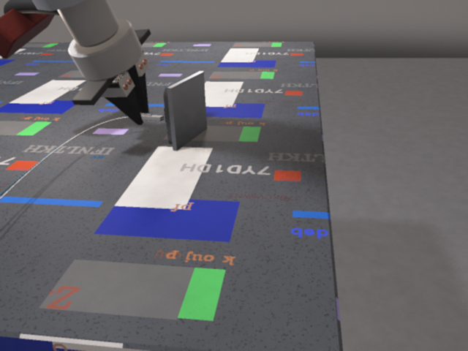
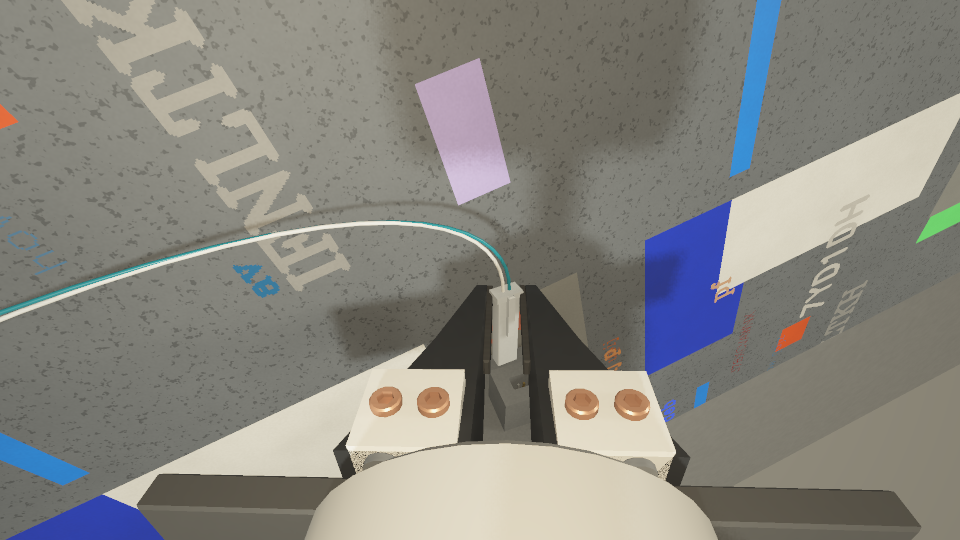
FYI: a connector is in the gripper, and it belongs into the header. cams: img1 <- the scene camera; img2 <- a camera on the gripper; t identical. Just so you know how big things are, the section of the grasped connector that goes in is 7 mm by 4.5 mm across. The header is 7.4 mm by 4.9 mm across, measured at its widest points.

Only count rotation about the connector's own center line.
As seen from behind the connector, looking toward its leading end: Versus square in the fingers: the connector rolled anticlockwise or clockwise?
anticlockwise
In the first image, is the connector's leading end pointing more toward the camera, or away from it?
toward
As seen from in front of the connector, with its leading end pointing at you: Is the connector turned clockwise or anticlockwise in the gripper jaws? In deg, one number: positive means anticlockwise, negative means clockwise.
-28.7
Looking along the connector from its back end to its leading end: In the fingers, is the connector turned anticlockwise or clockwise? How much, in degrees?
28.7 degrees anticlockwise
